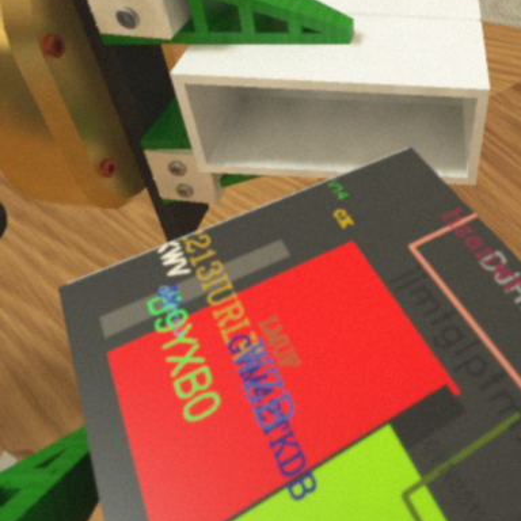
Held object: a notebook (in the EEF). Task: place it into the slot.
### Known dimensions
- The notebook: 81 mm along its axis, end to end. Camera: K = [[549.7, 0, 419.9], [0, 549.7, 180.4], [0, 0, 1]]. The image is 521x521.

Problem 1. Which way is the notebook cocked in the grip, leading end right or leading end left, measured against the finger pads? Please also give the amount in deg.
left, 33 deg

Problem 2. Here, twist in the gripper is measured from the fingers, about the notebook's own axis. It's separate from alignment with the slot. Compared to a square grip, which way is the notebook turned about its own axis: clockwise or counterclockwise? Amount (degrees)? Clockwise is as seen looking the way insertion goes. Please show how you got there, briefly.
Across its leading end, its midline runs from [88, 318] to [405, 182]
Square in the fingers, that would run from [88, 319] to [405, 181]
So it's rolled about 1° clockwise
So: clockwise, 1 deg

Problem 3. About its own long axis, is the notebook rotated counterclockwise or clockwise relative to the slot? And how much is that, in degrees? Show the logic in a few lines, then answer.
Across its leading end, its midline runs from [88, 318] to [405, 182]
Matched to the slot, that would run from [85, 314] to [405, 186]
So it's rolled about 2° counterclockwise
So: counterclockwise, 2 deg

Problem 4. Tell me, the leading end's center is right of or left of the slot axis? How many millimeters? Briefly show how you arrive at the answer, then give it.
Leading end at [265, 242], slot at [334, 133]
Gap along the axis ≈ 34.6 mm
Pushed straight in, it lands at [301, 129]
Its miss has a component of 32.8 px left
Scale that way ≈ 4.46 px/mm
Offset = 32.8 / 4.46 = 7.4 mm
So: left, 7.4 mm
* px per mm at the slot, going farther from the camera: 3.5
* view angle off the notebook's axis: 48 deg
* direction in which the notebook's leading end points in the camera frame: [-0.54, -0.58, 0.61]
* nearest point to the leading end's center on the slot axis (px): [307, 247]
